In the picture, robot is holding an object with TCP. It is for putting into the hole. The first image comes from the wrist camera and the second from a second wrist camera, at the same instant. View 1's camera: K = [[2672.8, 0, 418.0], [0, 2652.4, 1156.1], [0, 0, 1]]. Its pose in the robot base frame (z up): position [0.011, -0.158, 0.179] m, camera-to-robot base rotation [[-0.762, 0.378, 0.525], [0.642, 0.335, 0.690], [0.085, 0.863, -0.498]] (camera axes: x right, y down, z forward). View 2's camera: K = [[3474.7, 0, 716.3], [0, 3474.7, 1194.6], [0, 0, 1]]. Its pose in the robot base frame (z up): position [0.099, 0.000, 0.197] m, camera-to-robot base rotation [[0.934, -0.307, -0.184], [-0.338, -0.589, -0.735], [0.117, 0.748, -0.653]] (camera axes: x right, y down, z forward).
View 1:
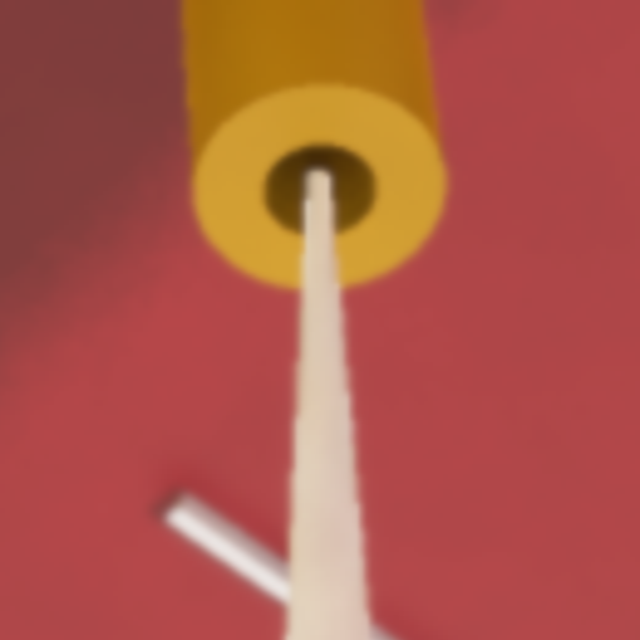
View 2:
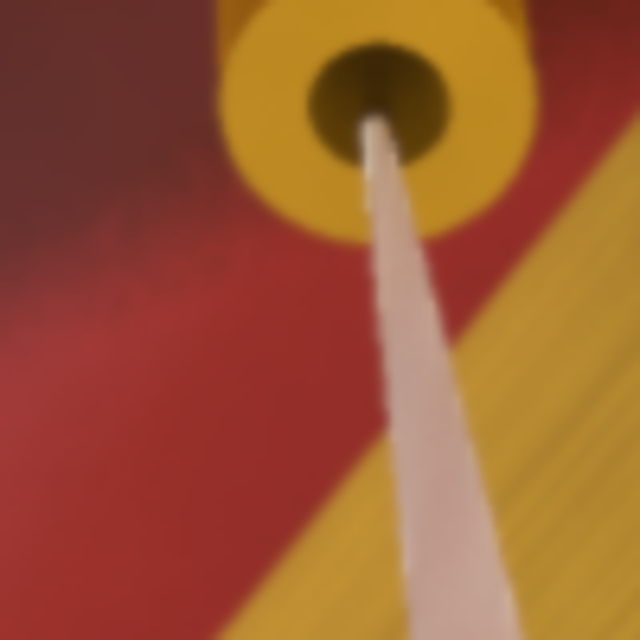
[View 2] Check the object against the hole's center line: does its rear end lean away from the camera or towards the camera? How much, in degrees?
away, 1°

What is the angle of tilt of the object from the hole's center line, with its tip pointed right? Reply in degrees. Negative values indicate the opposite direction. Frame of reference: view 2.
-3

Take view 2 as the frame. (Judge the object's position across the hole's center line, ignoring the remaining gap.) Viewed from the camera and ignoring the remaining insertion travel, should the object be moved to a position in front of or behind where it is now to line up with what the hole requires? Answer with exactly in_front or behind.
in_front

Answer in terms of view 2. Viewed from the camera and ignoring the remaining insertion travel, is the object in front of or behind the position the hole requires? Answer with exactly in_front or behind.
behind
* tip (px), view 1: [318, 178]
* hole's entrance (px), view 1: [320, 191]
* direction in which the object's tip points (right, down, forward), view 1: [-0.03, -0.86, 0.50]
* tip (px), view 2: [375, 129]
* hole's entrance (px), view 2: [379, 107]
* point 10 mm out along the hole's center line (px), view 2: [392, 237]
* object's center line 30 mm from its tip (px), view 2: [453, 568]
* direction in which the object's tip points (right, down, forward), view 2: [-0.16, -0.76, 0.63]
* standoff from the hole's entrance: 0.2 mm
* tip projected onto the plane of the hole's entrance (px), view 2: [375, 127]
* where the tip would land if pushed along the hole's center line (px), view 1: [318, 176]

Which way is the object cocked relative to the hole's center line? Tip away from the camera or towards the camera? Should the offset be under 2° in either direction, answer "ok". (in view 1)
ok
